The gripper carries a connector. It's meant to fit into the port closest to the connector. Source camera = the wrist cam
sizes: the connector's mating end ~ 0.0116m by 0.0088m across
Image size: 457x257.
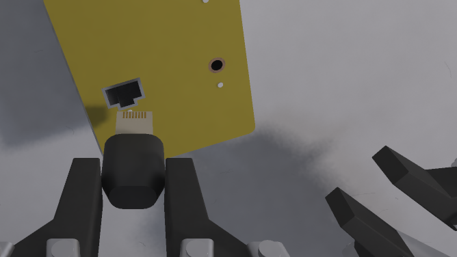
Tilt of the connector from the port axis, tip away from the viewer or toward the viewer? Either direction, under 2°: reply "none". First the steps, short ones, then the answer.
If it were straight, the connector would be seen about 36° from end-on
It's seen about 37° from end-on
Its back end leans 37 - 36 = 1° away from the viewer, so its tip points toward the viewer
Answer: none
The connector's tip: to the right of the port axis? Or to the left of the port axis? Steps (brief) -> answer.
Tip at (134, 119), port at (123, 93)
Gap along the axis ≈ 12.7 mm
Pushed straight in, it lands at (129, 98)
Its miss has a component of 4.1 px to the right
Scale that way ≈ 2.82 px/mm
Offset = 4.1 / 2.82 = 1.5 mm
Answer: Right
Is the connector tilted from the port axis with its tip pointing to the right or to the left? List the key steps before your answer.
Tip at (134, 119)
30 mm back along its center line: (133, 184)
If it were straight, that would be at (151, 180)
The difference has a component of 18.4 px to the left
At about 3.6 px/mm, that's 18.4 / 3.6 = 5.1 mm
Its back end leans asin(5.1 / 30) = 10° that way, so its tip points to the right
Answer: Right
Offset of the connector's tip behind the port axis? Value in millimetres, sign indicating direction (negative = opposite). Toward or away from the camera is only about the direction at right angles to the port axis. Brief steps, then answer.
Tip at (134, 119), port at (123, 93)
Gap along the axis ≈ 12.7 mm
Pushed straight in, it lands at (129, 98)
Its miss has a component of 6.8 px away from the viewer
Scale that way ≈ 2.36 px/mm
Offset = 6.8 / 2.36 = 2.9 mm
Answer: 2.9
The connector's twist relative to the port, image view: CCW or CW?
CW
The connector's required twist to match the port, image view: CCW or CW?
CCW
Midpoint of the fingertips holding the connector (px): (133, 182)
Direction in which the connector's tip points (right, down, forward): [0.00, -0.56, 0.83]
